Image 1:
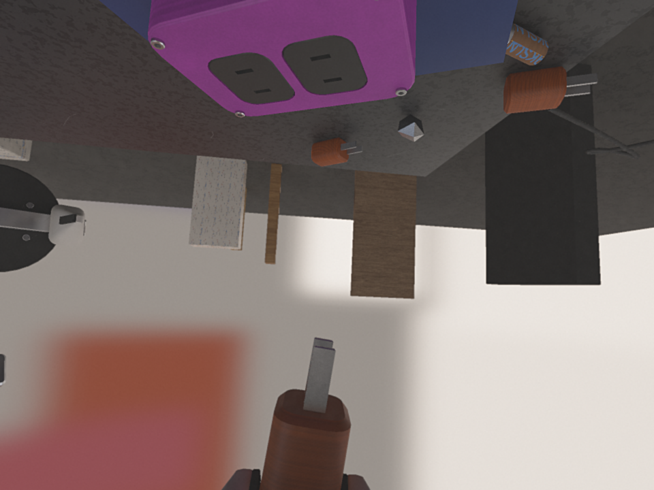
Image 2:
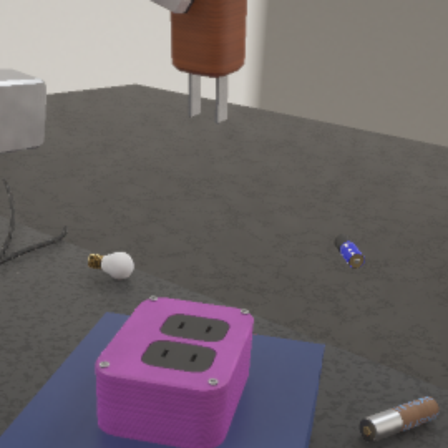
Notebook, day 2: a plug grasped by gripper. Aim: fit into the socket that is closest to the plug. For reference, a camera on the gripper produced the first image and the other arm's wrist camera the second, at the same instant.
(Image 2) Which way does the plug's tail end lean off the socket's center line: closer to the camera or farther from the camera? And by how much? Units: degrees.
closer, 7°
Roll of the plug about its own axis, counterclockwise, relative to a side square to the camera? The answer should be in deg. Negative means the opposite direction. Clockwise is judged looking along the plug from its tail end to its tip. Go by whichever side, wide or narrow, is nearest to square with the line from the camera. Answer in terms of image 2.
-35
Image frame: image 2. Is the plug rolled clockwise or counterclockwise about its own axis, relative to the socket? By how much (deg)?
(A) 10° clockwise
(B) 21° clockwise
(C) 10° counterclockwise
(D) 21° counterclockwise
B
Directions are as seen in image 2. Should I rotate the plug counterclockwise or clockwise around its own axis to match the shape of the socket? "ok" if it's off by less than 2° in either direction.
counterclockwise
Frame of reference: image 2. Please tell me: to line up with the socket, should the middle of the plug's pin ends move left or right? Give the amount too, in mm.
left, 1 mm
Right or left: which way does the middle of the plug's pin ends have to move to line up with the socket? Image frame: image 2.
left
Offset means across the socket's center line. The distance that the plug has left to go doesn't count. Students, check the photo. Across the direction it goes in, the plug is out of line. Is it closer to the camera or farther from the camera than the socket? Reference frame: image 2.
Farther
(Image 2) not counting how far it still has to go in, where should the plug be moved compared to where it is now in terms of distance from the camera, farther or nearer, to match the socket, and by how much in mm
nearer, 3 mm
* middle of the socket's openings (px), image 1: [326, 69]
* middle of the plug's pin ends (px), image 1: [324, 342]
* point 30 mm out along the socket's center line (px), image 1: [322, 154]
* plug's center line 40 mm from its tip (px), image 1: [300, 477]
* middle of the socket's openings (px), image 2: [195, 327]
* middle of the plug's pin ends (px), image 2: [207, 118]
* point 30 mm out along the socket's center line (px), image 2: [197, 265]
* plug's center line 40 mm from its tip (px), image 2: [208, 4]
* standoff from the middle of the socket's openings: 90 mm
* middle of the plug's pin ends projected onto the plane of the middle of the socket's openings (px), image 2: [198, 324]
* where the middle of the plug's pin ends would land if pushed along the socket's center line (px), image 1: [337, 68]
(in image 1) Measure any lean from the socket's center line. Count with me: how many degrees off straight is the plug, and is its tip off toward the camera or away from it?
2 degrees, toward the camera.
